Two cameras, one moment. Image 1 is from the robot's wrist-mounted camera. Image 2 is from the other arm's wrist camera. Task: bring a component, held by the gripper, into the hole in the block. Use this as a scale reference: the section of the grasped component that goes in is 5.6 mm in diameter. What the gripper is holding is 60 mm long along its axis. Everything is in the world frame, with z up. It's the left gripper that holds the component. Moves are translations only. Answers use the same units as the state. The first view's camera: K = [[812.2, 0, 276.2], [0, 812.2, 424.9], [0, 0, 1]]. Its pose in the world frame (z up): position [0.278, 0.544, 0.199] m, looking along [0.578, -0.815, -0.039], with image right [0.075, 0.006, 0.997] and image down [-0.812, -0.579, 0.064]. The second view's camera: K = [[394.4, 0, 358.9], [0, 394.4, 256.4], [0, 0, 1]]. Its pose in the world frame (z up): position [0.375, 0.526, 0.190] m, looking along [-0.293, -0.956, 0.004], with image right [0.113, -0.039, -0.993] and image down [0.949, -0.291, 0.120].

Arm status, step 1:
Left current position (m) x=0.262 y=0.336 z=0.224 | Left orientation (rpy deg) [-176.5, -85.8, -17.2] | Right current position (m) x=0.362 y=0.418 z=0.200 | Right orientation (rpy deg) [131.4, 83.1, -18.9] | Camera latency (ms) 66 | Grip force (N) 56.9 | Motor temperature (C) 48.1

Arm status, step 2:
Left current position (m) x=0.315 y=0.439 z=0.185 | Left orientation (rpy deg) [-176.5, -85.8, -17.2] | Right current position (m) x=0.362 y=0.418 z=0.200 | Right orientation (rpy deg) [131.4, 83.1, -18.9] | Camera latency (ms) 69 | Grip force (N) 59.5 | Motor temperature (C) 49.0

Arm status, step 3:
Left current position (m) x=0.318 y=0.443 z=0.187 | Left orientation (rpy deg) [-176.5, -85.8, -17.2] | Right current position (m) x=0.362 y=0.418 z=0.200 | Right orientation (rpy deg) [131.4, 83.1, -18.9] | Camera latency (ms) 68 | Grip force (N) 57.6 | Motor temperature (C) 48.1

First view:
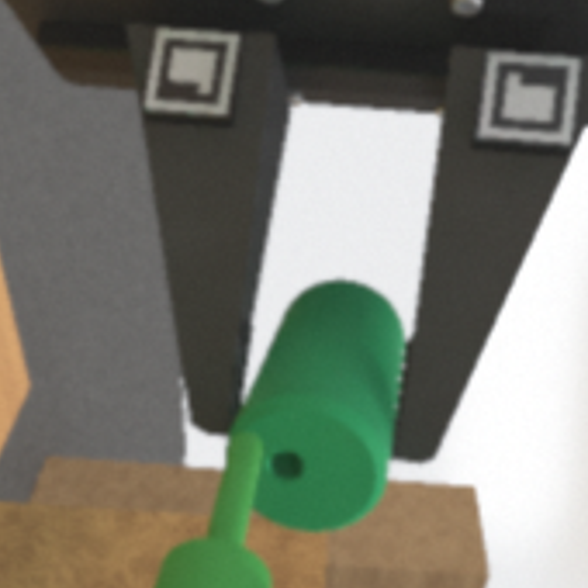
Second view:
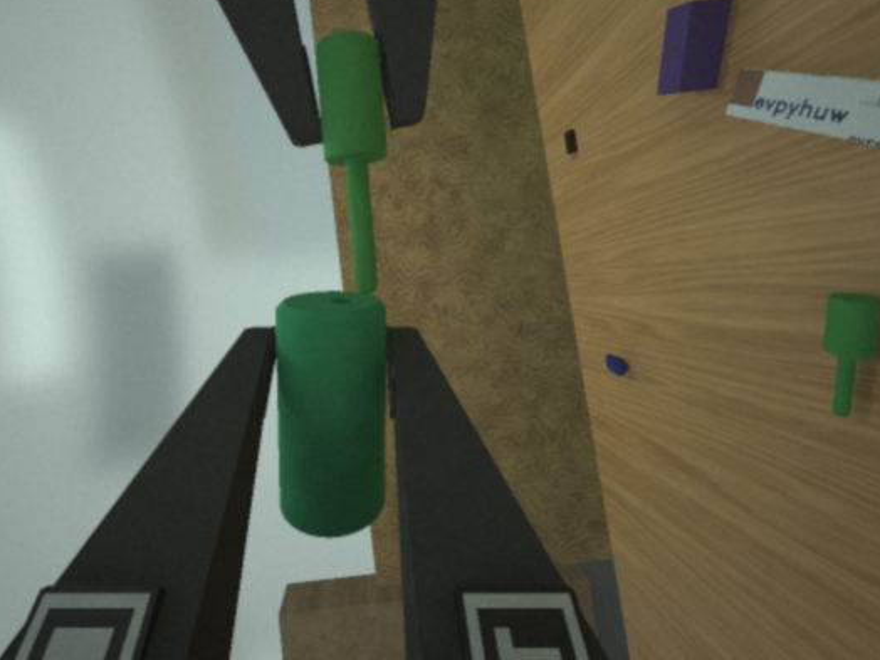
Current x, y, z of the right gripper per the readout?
x=0.362 y=0.418 z=0.200
